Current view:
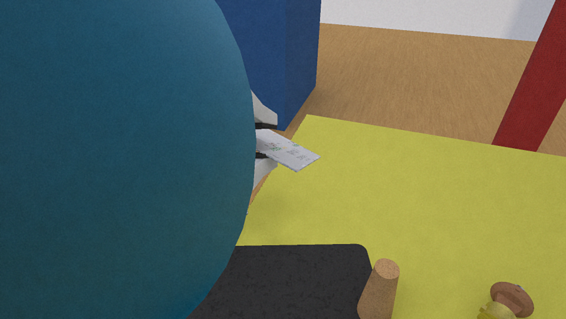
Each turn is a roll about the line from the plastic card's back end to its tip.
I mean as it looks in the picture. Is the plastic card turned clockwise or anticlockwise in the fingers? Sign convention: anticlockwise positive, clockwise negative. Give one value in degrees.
-27.7
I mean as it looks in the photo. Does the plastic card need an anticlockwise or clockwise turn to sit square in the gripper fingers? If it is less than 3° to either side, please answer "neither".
anticlockwise
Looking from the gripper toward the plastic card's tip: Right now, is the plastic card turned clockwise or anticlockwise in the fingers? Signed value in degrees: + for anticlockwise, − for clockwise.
-27.7
